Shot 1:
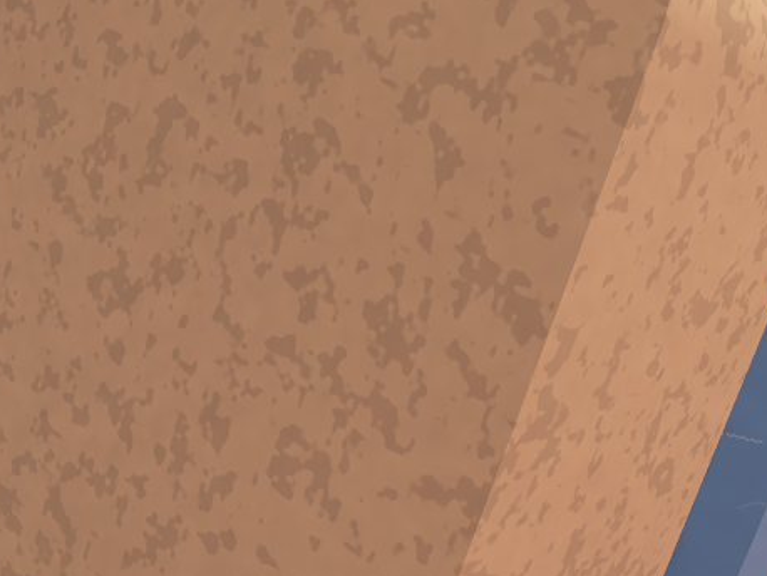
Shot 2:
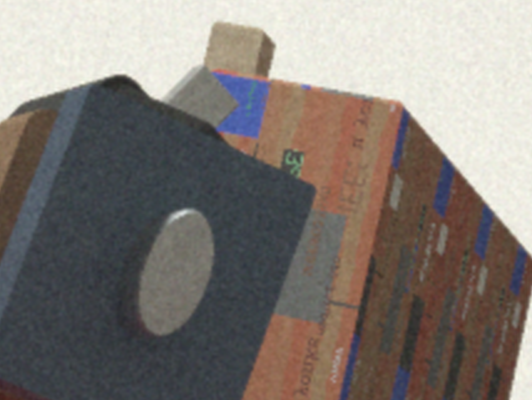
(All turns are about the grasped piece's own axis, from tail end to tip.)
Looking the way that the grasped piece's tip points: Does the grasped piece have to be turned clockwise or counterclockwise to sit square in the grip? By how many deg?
23.9° counterclockwise
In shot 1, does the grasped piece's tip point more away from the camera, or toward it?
away
